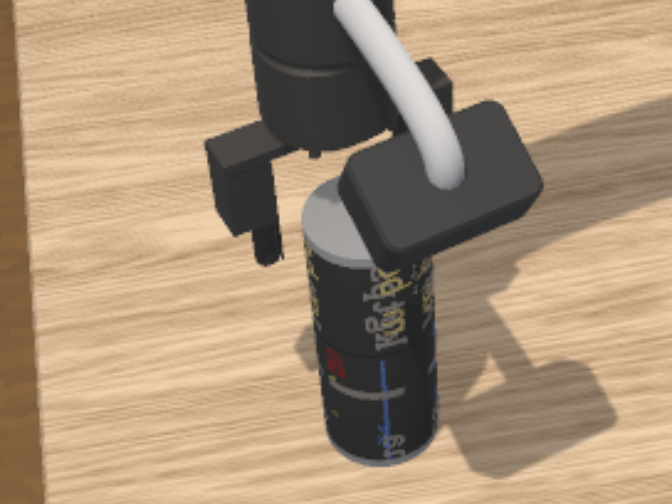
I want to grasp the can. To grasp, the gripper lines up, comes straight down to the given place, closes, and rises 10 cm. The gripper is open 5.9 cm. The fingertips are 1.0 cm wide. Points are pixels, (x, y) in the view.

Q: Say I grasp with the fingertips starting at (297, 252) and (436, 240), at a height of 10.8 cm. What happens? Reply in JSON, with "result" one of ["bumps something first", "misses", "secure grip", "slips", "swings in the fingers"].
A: {"result": "secure grip"}
